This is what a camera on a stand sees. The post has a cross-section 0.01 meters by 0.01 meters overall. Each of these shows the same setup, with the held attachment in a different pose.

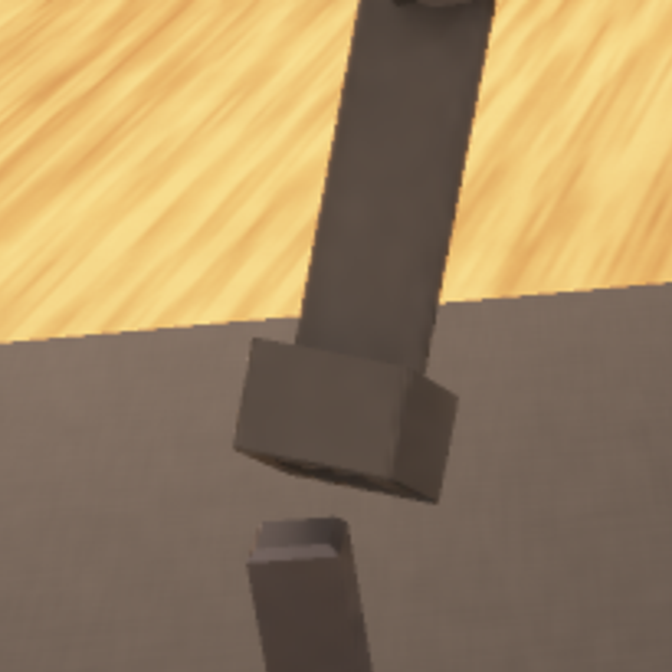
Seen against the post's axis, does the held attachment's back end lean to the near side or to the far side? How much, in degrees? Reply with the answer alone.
25 deg to the far side
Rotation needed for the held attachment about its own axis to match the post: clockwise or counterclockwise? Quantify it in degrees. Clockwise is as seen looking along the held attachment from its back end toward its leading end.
15 deg counterclockwise

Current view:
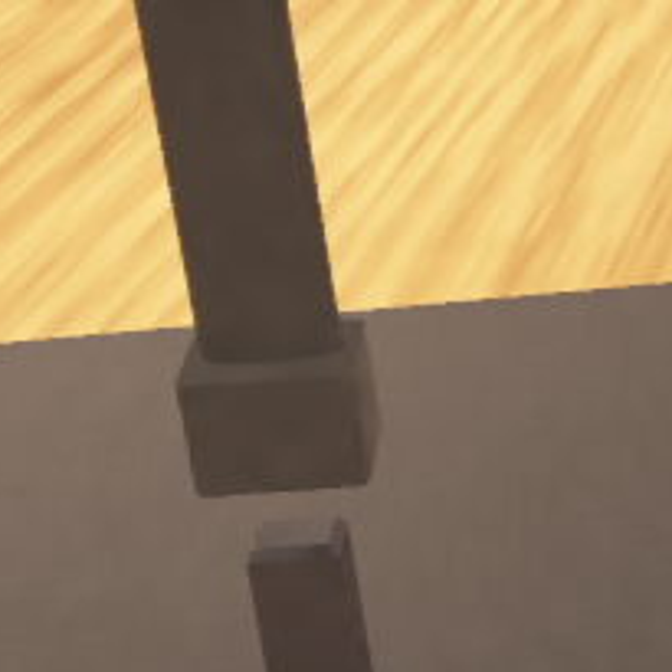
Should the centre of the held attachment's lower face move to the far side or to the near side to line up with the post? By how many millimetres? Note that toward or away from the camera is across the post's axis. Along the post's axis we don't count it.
4.7 mm to the far side
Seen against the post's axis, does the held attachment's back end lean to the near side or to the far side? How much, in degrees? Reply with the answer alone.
0 deg
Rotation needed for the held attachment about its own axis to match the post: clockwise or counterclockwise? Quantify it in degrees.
0 deg
